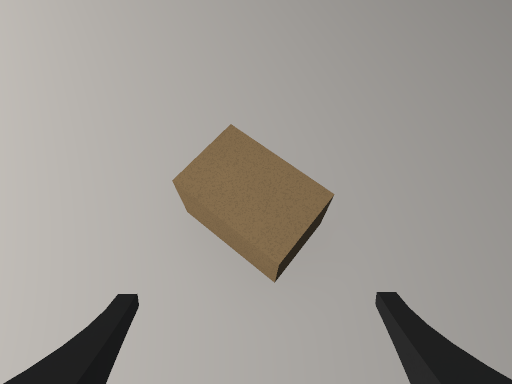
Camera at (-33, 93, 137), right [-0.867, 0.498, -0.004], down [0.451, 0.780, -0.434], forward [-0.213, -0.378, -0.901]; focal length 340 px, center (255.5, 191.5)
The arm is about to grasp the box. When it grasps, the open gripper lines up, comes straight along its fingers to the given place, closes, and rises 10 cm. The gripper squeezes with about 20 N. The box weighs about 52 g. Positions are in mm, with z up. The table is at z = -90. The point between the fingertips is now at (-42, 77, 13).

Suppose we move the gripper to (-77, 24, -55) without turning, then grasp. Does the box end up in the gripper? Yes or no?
No
